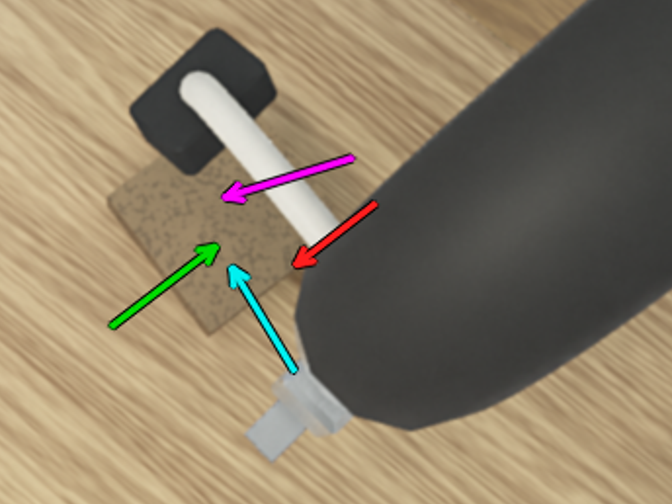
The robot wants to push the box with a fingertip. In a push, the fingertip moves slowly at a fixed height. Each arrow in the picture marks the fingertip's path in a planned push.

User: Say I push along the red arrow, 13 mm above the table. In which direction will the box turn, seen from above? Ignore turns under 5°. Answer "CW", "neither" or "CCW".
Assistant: CW

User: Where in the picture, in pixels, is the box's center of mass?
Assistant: [225, 215]

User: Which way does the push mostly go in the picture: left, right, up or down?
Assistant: left

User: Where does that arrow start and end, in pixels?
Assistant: From [374, 204] to [296, 264]
